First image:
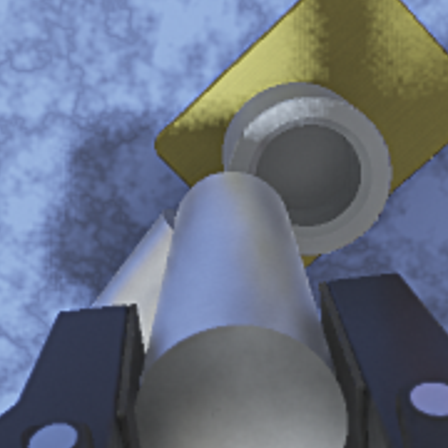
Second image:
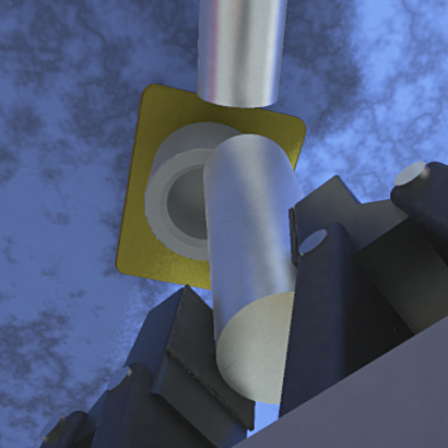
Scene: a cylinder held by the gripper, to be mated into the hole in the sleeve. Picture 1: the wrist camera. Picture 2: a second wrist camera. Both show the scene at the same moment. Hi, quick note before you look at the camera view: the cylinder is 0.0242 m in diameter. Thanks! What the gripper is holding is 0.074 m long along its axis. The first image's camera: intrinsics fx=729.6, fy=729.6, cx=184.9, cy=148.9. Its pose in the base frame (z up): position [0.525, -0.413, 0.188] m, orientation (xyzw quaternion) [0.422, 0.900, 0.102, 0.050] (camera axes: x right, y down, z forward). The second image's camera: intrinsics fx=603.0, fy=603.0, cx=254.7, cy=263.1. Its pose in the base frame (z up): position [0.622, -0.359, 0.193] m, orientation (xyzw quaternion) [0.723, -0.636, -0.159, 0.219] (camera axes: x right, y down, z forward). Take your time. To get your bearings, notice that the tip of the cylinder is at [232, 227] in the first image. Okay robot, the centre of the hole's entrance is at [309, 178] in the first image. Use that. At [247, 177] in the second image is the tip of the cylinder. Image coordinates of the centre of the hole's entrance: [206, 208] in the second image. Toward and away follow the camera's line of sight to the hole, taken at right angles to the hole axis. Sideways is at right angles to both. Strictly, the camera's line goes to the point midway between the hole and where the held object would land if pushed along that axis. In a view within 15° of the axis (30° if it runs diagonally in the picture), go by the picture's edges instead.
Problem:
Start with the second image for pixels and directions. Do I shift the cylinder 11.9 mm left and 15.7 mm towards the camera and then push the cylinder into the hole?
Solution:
No. That move goes the wrong way. Swing the cylinder's tail end 3° left, pivoting on its tip. Shift the cylinder 11.9 mm left and 15.7 mm away from the camera. Then guide it straight in.
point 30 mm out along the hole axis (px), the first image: [335, 220]
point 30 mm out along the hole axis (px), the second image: [204, 258]
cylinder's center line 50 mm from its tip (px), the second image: [270, 275]
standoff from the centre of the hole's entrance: 13.5 mm
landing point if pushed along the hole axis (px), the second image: [245, 158]
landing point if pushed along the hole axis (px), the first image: [228, 207]
